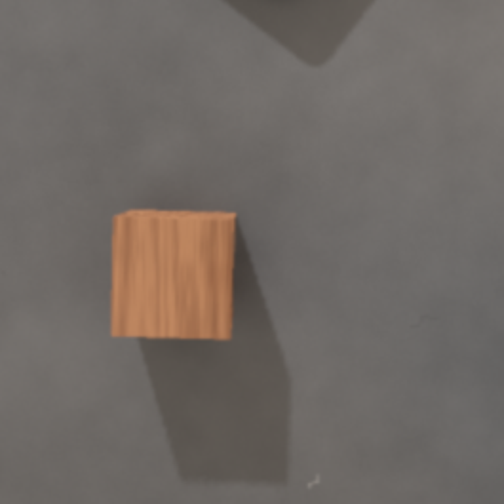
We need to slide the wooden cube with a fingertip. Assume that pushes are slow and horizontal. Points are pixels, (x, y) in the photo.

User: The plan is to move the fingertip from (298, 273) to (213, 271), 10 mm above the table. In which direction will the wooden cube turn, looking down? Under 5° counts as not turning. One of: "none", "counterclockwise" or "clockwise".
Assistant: none
